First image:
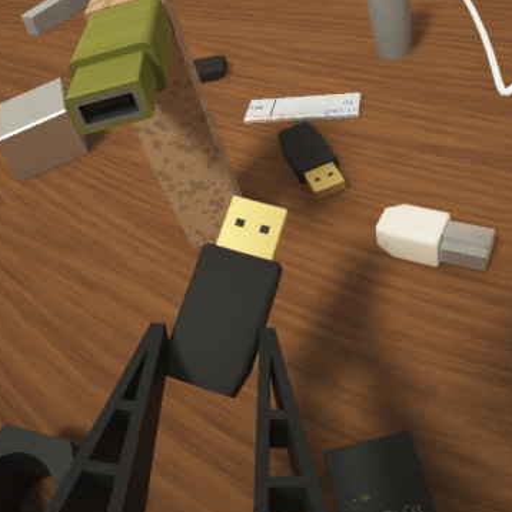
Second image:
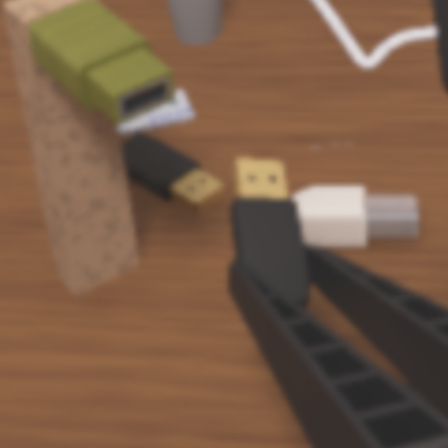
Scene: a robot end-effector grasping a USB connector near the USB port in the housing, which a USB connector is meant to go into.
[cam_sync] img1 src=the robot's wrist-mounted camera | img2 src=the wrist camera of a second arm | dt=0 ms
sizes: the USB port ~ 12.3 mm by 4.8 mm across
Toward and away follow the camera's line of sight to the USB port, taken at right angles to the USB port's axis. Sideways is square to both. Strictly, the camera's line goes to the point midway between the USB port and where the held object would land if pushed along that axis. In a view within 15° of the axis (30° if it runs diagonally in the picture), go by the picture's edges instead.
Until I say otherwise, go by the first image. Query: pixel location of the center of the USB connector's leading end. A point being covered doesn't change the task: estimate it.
[260, 205]

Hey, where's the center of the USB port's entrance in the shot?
[108, 108]

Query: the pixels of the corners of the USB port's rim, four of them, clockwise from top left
[77, 106], [131, 92], [140, 111], [86, 124]

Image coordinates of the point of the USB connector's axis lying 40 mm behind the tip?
[200, 384]

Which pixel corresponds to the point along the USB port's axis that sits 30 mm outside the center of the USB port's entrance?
[84, 212]

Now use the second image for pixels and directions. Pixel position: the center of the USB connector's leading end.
[257, 164]

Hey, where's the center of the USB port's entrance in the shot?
[144, 98]

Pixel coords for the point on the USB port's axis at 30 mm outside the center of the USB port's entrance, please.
[214, 156]

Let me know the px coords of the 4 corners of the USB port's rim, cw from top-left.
[122, 99], [165, 80], [167, 96], [124, 115]

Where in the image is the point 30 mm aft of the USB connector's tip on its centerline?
[272, 267]

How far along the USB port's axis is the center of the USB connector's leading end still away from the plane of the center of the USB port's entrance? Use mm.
8.9 mm

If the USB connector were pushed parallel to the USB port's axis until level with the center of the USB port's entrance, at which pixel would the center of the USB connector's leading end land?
[237, 148]

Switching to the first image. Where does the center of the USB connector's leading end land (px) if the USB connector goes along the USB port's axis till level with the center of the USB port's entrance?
[256, 178]

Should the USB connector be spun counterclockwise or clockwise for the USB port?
Counterclockwise

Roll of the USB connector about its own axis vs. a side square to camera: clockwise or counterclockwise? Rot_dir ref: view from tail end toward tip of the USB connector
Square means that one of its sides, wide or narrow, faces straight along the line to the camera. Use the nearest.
counterclockwise

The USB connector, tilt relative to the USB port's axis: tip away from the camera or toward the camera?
toward

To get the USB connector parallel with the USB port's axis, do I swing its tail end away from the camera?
no

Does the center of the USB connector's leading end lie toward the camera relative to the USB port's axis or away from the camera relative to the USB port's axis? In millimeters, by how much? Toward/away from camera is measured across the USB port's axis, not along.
away, 17.8 mm

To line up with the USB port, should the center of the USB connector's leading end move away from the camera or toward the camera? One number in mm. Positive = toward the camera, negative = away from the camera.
+17.8

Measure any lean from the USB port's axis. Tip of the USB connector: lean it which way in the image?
Left
